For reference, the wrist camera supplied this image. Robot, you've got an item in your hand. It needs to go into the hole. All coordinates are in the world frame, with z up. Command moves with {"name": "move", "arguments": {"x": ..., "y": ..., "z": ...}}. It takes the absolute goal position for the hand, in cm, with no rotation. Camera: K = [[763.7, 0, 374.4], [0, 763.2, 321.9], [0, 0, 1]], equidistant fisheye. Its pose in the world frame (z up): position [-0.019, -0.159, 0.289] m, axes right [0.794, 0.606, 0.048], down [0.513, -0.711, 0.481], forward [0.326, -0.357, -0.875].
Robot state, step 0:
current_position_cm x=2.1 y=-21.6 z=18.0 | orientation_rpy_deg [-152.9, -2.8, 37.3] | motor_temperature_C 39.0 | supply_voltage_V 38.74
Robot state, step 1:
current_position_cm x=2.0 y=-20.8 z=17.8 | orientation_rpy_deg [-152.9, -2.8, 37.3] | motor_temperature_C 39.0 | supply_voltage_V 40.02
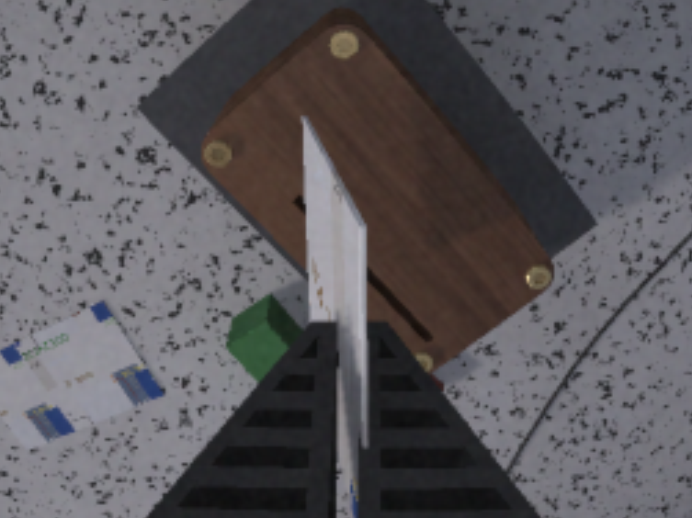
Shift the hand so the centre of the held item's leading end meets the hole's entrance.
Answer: {"name": "move", "arguments": {"x": 4.3, "y": -21.4, "z": 16.4}}
